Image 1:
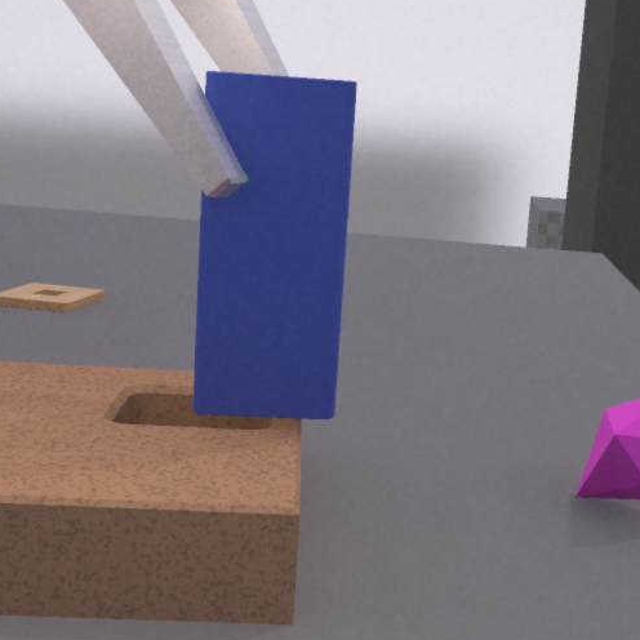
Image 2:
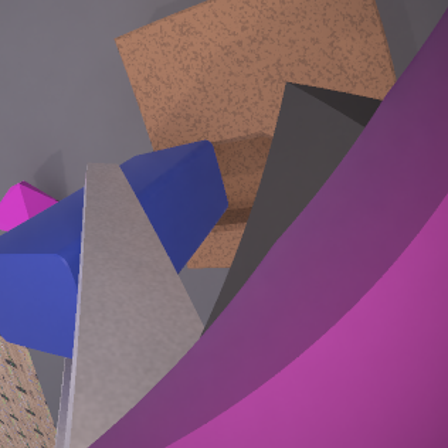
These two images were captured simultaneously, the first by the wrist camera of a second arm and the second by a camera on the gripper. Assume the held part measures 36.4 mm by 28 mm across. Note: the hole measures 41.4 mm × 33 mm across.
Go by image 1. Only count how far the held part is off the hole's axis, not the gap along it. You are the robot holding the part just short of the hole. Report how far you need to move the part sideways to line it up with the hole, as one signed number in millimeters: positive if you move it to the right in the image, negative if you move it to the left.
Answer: -18.4 mm

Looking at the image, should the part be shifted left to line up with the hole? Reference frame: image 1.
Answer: Yes

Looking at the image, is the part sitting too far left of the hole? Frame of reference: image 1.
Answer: No

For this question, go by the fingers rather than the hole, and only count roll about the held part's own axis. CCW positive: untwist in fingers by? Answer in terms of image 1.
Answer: -30°

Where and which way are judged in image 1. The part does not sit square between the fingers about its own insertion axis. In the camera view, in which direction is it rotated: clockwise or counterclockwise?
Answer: Counterclockwise

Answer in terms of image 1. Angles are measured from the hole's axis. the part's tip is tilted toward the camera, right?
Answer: no

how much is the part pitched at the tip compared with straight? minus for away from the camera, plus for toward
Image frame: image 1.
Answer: -2°

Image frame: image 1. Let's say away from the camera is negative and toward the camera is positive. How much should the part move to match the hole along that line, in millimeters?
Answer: -7.9 mm
